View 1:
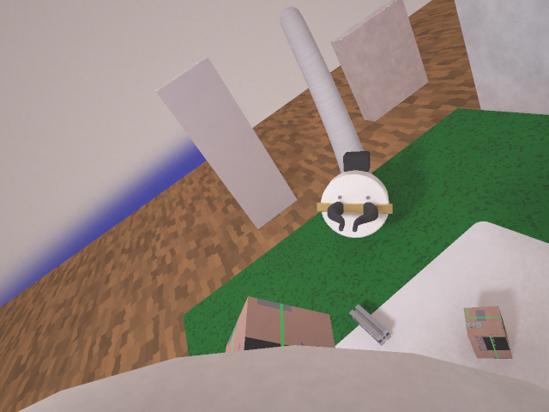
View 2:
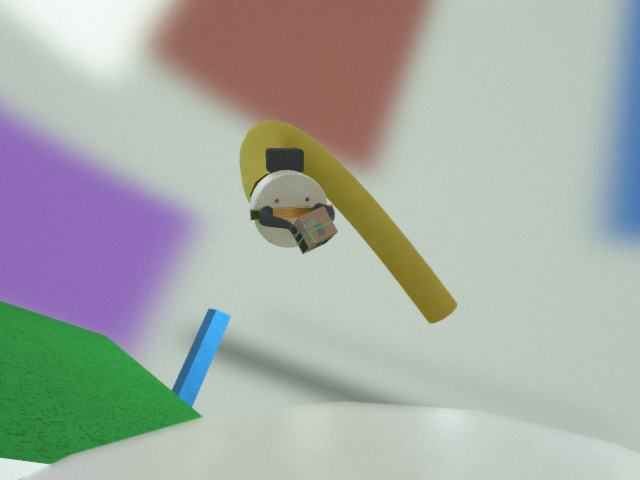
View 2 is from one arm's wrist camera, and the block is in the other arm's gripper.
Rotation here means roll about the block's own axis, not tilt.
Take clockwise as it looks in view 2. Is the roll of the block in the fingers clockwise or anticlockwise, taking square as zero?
anticlockwise
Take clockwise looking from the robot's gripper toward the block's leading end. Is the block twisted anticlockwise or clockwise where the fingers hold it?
clockwise
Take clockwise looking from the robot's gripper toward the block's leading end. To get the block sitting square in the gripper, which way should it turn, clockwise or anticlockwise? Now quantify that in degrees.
19° anticlockwise
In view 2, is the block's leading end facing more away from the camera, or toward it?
toward
